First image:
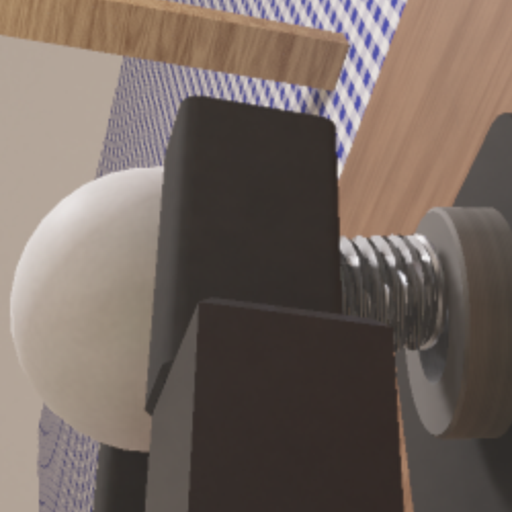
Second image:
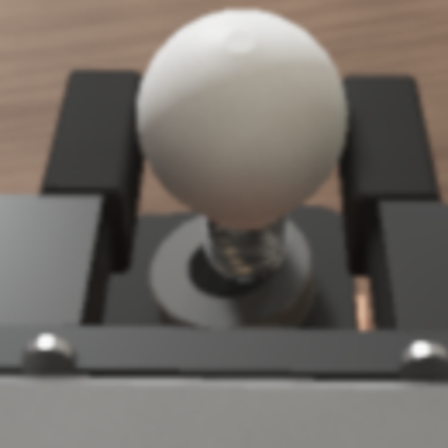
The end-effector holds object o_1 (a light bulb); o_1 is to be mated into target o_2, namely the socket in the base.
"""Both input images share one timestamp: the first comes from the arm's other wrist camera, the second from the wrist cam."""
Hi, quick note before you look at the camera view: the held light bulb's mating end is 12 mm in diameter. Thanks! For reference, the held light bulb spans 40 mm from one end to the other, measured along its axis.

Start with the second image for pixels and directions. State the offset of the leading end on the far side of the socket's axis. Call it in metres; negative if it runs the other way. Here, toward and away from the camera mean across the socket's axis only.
0.0018

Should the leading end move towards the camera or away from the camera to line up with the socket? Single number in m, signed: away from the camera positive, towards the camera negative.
-0.0018

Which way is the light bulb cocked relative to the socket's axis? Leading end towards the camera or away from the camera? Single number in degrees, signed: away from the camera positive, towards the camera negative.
8

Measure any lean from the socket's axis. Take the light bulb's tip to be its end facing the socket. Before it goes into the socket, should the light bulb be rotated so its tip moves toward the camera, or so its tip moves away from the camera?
It should be rotated so its tip moves toward the camera.

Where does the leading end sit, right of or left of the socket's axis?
Right

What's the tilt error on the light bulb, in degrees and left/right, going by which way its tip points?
5° left
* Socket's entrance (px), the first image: (431, 321)
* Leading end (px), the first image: (424, 291)
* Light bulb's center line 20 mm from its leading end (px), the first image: (231, 303)
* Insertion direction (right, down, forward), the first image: [0.99, 0.01, 0.14]
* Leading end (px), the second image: (246, 246)
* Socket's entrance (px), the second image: (230, 264)
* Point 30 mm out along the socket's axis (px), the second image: (198, 102)
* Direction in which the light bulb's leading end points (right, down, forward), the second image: [0.01, 0.69, 0.73]
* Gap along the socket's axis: 0.0010 m
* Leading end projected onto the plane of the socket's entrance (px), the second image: (247, 251)
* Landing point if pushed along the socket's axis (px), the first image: (434, 291)
